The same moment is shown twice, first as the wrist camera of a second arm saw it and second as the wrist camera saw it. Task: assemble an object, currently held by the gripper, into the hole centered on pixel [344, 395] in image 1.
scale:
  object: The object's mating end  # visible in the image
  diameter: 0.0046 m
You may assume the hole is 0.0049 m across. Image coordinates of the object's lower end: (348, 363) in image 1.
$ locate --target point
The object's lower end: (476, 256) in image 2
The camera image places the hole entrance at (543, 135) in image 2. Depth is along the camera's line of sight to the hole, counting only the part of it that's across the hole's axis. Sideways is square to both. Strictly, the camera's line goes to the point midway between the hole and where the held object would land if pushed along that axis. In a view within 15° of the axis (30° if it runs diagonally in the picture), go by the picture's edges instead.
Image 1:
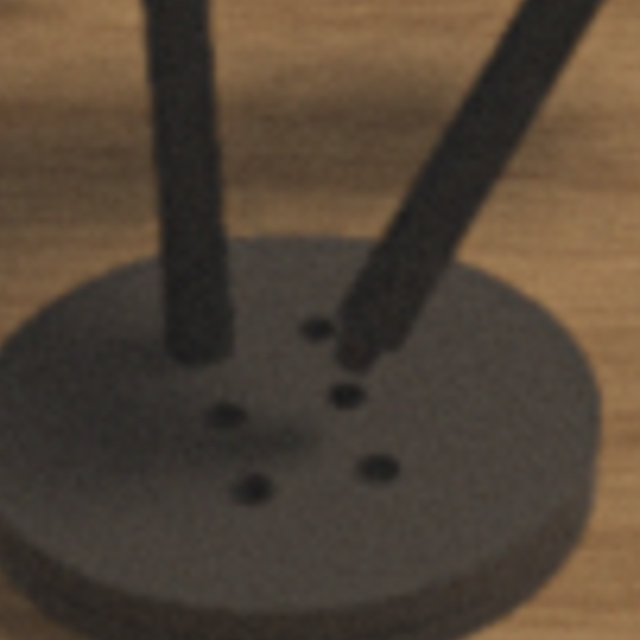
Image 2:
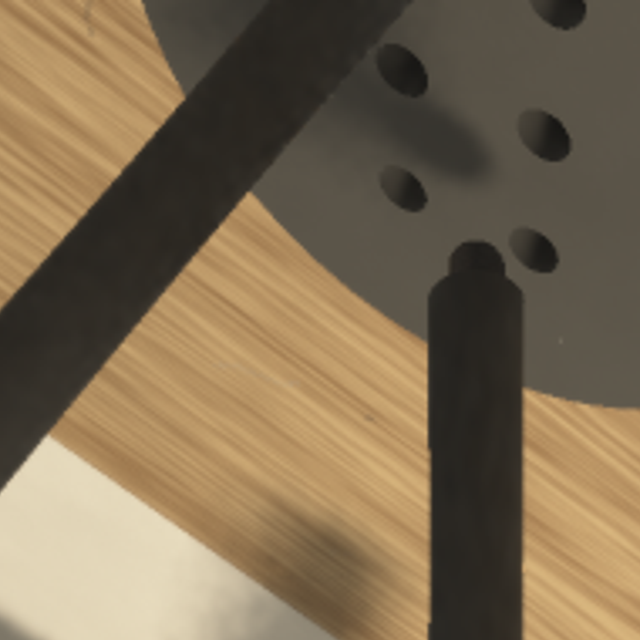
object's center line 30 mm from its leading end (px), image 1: (495, 114)
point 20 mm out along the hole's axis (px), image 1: (341, 232)
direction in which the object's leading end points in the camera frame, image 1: [-0.48, 0.76, 0.43]
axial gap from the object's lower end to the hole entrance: 8.5 mm
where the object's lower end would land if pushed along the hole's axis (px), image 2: (526, 187)
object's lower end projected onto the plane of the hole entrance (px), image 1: (349, 431)

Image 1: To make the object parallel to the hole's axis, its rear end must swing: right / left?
left

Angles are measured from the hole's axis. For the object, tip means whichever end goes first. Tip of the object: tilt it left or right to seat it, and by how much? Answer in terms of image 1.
Right by 29°

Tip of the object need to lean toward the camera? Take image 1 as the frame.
No

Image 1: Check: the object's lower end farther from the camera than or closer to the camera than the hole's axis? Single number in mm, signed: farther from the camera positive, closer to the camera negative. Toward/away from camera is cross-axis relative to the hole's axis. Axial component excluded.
-6.4

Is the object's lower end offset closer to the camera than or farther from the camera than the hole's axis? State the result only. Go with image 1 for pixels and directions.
closer

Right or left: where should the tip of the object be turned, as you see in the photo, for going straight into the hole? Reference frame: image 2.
right

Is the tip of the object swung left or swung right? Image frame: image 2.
It's swung left.
